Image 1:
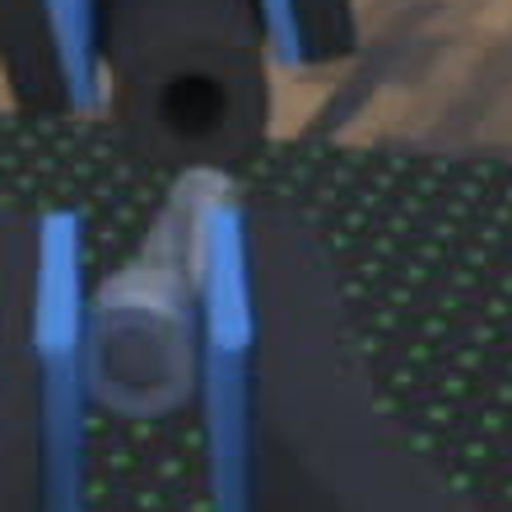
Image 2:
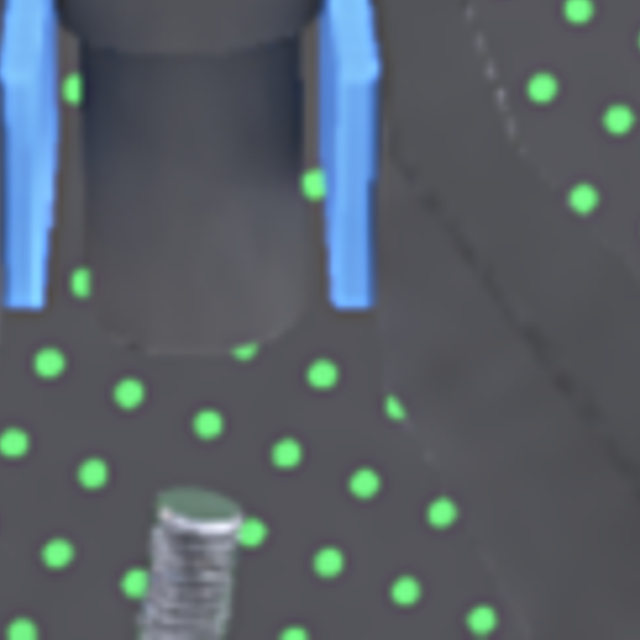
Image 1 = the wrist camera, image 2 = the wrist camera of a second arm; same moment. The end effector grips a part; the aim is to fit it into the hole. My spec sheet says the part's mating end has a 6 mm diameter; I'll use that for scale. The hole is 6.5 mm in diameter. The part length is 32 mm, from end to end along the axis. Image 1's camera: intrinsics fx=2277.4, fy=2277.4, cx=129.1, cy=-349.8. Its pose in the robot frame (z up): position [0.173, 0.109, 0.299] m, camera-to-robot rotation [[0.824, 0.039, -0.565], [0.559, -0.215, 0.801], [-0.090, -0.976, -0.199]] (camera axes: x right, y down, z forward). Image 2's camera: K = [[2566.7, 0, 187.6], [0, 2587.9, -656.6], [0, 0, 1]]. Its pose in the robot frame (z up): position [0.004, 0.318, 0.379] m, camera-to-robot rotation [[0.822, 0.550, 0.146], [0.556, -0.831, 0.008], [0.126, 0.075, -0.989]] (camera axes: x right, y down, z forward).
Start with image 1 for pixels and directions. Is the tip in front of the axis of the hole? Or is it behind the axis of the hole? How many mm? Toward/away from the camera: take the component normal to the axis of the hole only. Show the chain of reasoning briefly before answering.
Image 1: tip at (205, 201), hole at (192, 106)
Image 2: tip at (200, 506), hole at (197, 303)
Let g be the gap along the axis, d the offset away from image 1's camera, and s the offset to the right in image 1
s ≈ 0.0 mm
In image 1 it looks 7.8 mm out along the axis: 0.41 g + 0.91 d = 7.8
In image 2 it looks 12.6 mm out along the axis: 0.9 g - 0.44 d - 0.03 s = 12.6
Solving: g = 14.9 mm, d = 1.9 mm
Final answer: Behind, 1.9 mm
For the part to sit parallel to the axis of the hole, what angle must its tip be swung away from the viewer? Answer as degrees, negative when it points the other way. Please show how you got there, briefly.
Tip at (205, 201)
30 mm back along its center line: (141, 346)
If it were straight, that would be at (232, 392)
The difference has a component of 51.4 px toward the viewer
At about 12.77 px/mm, that's 51.4 / 12.77 = 4.0 mm
Its back end leans asin(4.0 / 30) = 8° that way, so its tip points away from the viewer
Final answer: -8
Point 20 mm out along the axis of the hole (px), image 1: (206, 208)
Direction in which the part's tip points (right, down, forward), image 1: [0.18, -0.11, 0.98]
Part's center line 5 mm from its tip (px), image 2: (188, 582)
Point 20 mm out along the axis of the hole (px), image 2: (205, 595)
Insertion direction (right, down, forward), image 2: [-0.03, -0.99, -0.10]
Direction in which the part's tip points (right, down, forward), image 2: [0.16, -0.99, 0.05]
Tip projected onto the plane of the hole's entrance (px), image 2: (194, 290)
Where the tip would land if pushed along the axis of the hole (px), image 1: (195, 126)
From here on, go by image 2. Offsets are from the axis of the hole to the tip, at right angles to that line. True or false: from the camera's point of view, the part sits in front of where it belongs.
False
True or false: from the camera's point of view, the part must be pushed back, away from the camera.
False
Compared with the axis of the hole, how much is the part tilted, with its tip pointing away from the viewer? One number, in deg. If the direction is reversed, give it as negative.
9
